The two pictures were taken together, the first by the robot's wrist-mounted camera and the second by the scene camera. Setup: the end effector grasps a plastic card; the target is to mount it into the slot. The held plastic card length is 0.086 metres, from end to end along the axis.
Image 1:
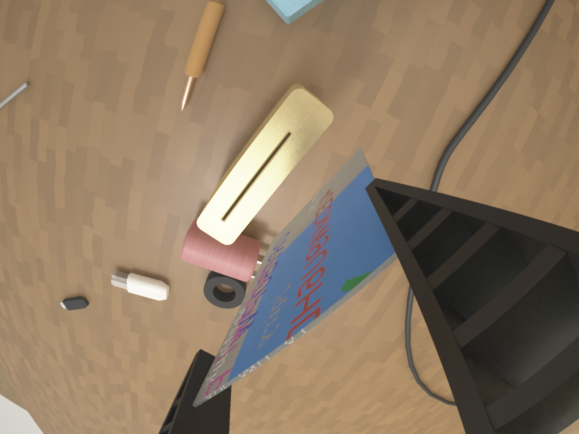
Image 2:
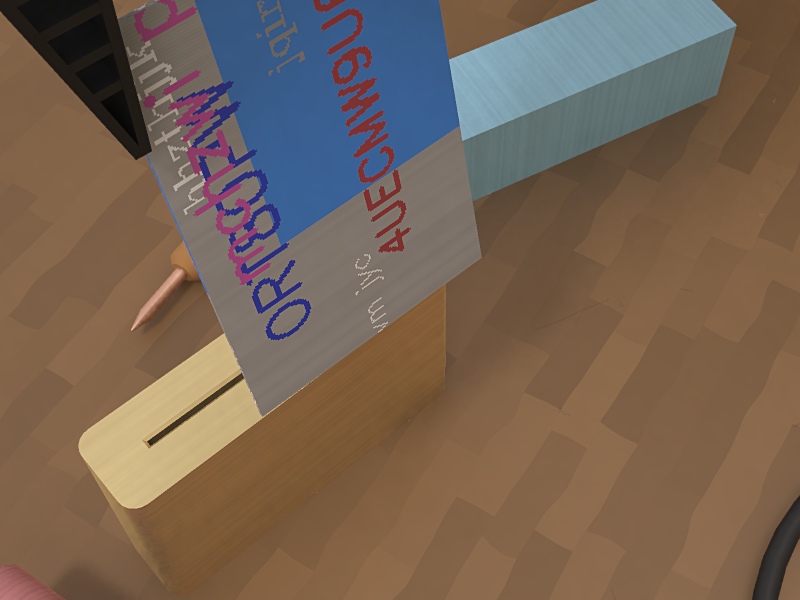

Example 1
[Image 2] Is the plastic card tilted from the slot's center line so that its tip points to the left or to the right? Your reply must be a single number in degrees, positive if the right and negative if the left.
6
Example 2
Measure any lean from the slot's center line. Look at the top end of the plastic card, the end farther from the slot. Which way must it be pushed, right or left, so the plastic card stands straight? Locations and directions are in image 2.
Right
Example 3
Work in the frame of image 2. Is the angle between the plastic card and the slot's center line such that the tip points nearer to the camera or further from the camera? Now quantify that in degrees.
9° nearer
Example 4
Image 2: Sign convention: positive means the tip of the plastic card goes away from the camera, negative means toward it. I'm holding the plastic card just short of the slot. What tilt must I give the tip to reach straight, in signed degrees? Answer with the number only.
9
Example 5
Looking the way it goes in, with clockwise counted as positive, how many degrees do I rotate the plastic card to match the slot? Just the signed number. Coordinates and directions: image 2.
-2
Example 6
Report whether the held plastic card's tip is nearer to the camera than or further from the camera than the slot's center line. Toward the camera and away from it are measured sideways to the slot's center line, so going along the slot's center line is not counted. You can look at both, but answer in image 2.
Nearer
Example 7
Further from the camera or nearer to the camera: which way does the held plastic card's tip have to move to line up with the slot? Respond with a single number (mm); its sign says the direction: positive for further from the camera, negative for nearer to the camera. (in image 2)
10.2
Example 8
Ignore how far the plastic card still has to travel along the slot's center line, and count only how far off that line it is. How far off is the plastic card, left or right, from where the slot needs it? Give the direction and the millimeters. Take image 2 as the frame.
24.5 mm right
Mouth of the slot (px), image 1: (254, 179)
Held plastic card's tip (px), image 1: (314, 196)
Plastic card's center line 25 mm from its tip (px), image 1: (308, 219)
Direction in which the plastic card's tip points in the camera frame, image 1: [0.16, -0.36, 0.92]
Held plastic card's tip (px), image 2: (375, 333)
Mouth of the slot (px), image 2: (255, 364)
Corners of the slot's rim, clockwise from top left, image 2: (150, 437), (349, 292), (353, 296), (153, 441)
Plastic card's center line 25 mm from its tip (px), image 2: (349, 244)
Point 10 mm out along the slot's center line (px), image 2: (249, 339)
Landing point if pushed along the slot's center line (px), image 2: (379, 385)
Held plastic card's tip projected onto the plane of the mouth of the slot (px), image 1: (311, 179)
